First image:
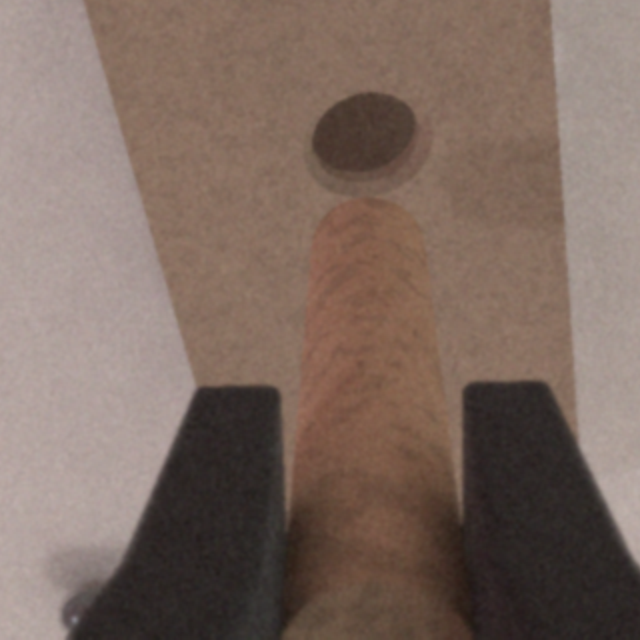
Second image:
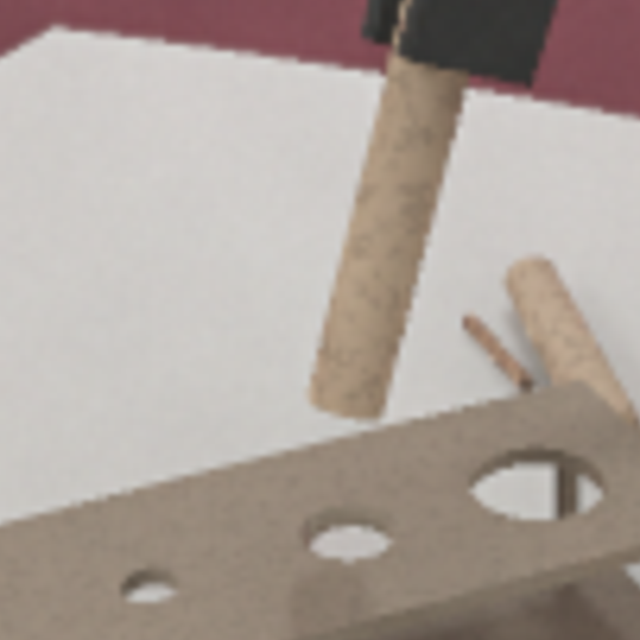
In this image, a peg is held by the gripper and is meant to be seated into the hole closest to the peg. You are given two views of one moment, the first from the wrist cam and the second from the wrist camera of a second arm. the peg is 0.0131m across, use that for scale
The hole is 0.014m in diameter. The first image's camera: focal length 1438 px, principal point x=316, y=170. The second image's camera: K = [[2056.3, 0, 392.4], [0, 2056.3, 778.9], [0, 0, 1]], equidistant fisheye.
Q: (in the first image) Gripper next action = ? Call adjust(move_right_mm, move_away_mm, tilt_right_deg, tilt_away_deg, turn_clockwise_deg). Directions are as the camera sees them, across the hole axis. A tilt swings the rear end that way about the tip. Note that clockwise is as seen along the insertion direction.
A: adjust(3.8, 1.9, 5, 20, 0)
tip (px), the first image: x=368, y=251
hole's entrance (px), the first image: x=368, y=144
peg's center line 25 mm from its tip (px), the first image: x=370, y=342
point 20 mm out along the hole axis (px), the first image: x=399, y=242
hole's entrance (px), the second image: x=349, y=531
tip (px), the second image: x=344, y=407
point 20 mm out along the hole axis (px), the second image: x=346, y=430
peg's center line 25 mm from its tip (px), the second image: x=380, y=263
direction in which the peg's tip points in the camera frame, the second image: [-0.24, 0.88, 0.42]
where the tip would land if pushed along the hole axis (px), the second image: x=348, y=518
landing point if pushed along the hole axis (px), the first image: x=336, y=142
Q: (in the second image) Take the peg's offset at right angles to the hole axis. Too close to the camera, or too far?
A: Too far.
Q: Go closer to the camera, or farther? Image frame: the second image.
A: Closer.
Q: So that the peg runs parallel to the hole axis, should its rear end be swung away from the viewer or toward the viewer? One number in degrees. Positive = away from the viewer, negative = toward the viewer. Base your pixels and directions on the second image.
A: -14
